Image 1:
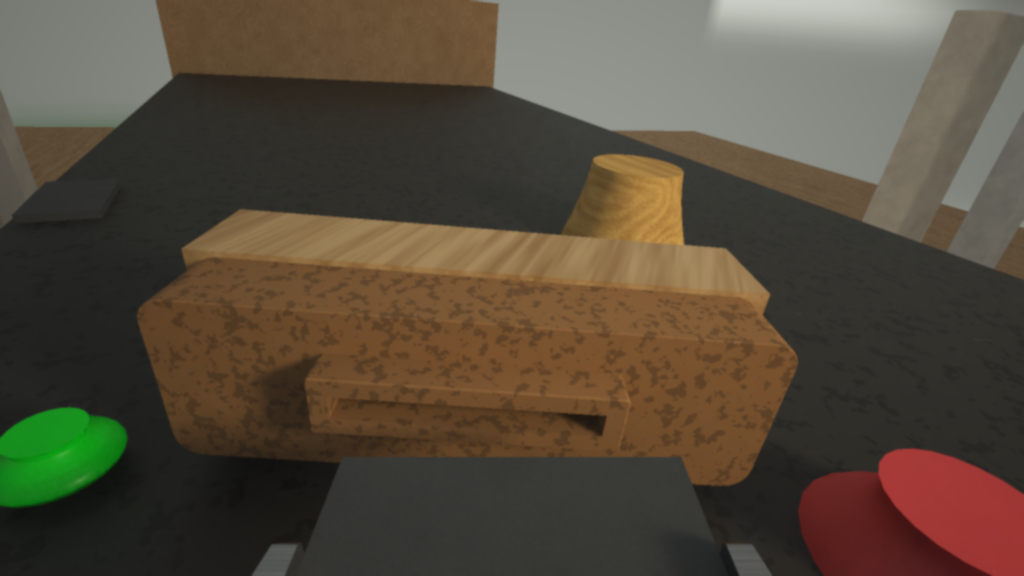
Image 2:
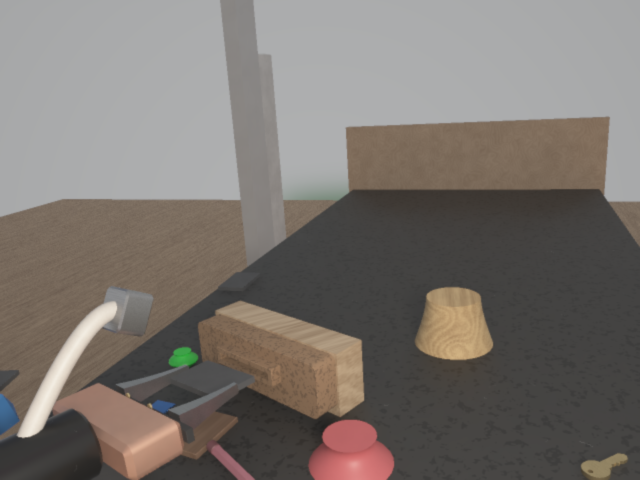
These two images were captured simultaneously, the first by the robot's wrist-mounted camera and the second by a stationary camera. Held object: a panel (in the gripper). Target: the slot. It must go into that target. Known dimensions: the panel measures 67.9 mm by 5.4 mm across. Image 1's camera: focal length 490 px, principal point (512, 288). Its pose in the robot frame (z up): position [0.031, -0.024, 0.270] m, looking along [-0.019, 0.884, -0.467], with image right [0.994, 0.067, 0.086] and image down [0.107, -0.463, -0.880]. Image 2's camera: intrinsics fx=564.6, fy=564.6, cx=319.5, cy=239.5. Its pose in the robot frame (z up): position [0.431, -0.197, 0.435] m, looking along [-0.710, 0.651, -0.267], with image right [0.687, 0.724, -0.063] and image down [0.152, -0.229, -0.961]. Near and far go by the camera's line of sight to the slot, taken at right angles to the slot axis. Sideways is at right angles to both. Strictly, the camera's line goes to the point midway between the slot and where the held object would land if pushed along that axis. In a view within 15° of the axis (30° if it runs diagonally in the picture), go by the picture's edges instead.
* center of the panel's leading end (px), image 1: (511, 465)
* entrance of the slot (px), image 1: (467, 417)
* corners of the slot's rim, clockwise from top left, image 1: (326, 397), (607, 415), (602, 436), (329, 419)
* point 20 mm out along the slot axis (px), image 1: (460, 482)
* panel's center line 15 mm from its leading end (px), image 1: (511, 532)
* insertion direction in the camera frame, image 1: [0.00, -0.47, 0.88]
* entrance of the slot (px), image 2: (243, 366)
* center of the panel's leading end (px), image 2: (230, 370)
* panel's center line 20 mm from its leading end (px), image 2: (212, 379)
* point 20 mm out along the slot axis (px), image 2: (226, 374)
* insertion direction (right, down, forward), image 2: [0.68, -0.24, 0.70]
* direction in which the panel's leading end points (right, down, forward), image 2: [0.68, -0.24, 0.70]
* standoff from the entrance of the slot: 22 mm
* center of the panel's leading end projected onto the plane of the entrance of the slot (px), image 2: (249, 360)
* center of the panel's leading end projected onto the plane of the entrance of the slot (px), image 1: (511, 393)
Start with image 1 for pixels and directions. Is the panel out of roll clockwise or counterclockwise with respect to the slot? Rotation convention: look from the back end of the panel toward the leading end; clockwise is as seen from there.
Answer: counterclockwise
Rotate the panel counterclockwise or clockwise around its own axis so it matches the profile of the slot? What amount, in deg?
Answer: clockwise, 5°
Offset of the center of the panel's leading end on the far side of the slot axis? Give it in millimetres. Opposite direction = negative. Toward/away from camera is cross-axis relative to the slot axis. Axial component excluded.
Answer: -9
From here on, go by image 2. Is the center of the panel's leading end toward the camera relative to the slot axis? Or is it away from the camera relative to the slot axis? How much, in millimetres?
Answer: toward, 13 mm
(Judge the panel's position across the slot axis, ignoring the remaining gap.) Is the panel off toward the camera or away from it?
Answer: toward
